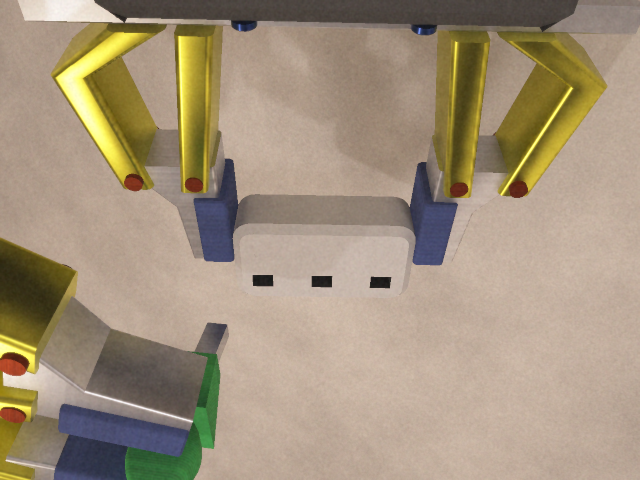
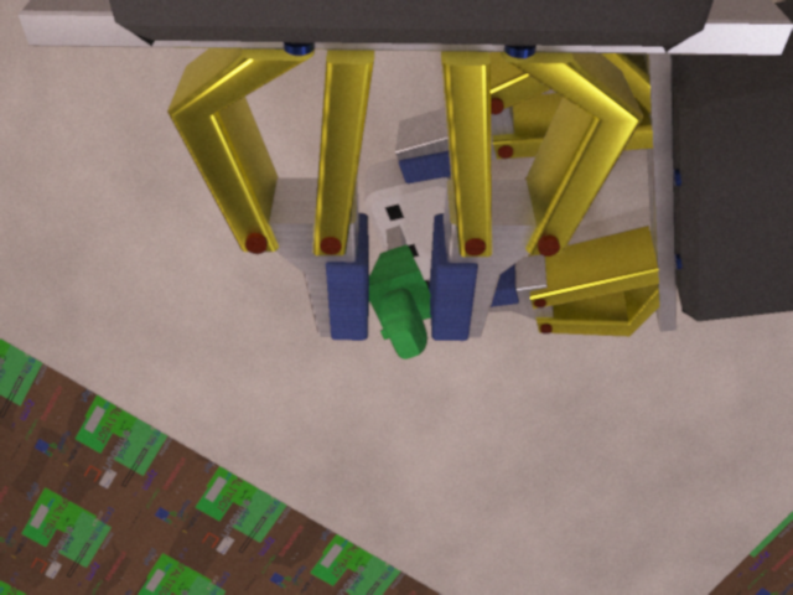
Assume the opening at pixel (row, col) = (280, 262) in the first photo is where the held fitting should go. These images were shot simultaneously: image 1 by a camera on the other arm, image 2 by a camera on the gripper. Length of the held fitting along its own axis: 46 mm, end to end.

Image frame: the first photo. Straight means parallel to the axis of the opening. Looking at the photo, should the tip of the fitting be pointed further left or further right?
It should be pointed further left.
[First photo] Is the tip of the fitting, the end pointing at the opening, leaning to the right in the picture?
Yes
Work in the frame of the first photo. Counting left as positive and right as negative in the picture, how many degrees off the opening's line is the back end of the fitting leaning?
9.5°
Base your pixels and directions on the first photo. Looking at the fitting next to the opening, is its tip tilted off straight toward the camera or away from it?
Its tip is tilted off away from the camera.
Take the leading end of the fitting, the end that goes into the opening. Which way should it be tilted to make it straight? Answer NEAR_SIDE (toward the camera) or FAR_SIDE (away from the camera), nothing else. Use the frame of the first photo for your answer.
NEAR_SIDE
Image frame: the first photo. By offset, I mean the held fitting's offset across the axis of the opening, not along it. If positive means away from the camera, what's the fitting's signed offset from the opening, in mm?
-1.4 mm
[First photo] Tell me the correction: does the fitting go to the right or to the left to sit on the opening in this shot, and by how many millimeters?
To the right, 10.3 millimeters
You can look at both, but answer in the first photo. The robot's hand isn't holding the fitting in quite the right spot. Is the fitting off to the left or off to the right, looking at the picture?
It's off to the left.
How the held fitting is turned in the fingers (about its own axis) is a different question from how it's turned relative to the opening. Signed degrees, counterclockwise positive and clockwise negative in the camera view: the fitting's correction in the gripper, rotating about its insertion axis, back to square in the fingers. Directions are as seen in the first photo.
-20.5°
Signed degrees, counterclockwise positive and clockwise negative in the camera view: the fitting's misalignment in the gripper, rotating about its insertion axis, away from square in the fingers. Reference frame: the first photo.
20.5°
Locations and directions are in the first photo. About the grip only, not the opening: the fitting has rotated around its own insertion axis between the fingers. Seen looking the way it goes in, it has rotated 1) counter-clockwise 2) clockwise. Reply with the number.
1
